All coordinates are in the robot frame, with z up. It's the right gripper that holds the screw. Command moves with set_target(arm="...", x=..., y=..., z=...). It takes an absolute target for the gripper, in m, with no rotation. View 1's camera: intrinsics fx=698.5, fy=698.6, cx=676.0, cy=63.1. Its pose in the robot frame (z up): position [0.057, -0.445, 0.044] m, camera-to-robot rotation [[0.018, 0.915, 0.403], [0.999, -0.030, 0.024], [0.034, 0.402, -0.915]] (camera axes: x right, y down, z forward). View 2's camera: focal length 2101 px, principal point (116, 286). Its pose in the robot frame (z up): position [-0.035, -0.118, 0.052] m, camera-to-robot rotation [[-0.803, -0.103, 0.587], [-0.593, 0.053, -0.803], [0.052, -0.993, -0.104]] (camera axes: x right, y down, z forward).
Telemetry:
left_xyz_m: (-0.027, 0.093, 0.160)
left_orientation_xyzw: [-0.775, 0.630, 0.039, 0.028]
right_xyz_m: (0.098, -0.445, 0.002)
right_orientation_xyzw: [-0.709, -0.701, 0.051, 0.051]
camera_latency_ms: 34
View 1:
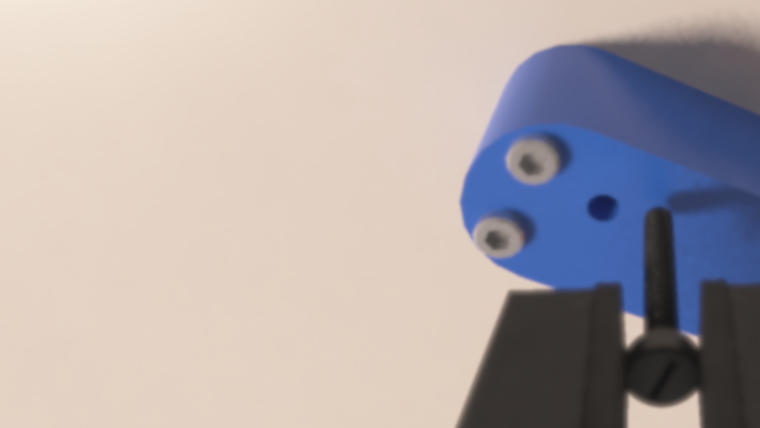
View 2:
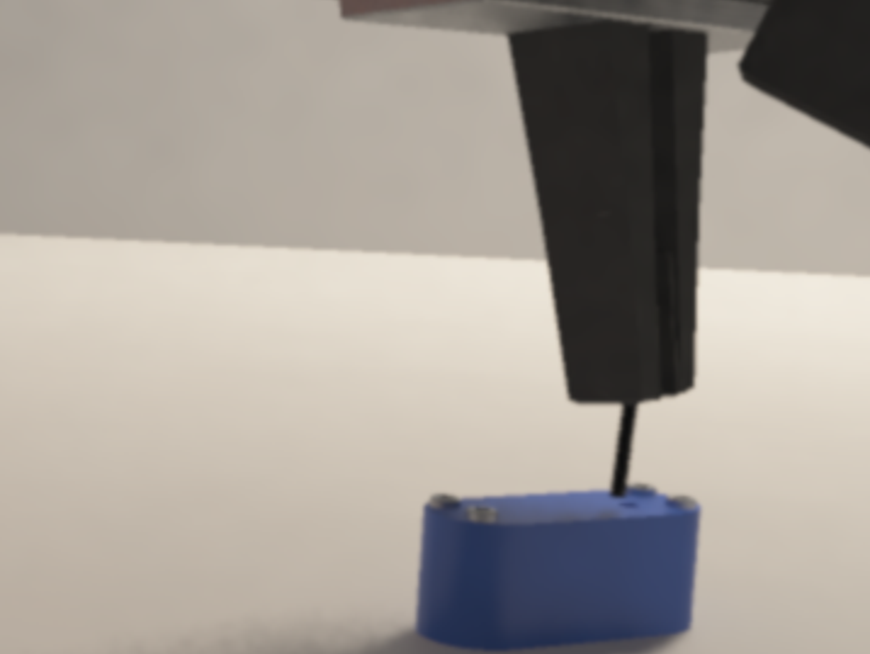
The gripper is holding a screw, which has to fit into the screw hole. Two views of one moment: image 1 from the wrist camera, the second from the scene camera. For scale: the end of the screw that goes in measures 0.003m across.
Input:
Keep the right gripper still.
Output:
set_target(arm="right", x=0.098, y=-0.445, z=0.002)
